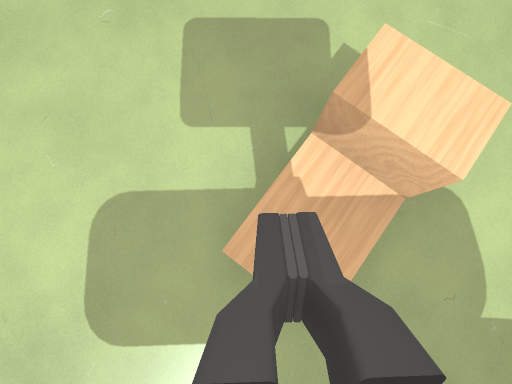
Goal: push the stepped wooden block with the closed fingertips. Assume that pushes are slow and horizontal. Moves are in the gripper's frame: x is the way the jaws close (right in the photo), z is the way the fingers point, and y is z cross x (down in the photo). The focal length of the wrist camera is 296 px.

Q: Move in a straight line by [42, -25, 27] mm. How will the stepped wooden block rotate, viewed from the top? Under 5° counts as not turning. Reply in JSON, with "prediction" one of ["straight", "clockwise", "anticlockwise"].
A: {"prediction": "straight"}

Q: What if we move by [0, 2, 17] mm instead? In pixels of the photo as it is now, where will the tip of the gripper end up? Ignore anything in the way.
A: [280, 203]

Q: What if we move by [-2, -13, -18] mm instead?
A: [289, 254]

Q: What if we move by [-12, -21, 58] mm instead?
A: [242, 96]

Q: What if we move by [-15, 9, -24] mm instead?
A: [232, 337]
